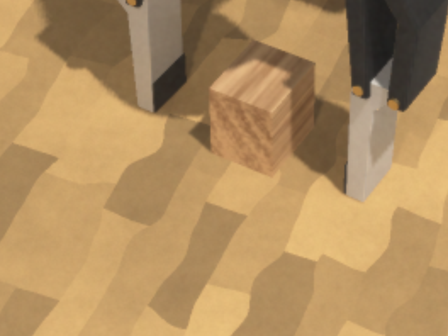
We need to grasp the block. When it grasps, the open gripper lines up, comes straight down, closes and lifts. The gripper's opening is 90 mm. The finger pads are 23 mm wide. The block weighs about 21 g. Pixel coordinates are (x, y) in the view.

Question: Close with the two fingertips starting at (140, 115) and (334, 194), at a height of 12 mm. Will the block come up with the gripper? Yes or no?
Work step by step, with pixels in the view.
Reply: Way in: clear.
The fingers overlap it by 23 mm from their tips.
Width at the pads: 28 mm
Once gripped, the pads press on it head-on.
Weight: about 21 g
Center of mass: (262, 108), 16 mm horizontally from the middle of where it's gripped
The pads can hold that.
Answer: Yes
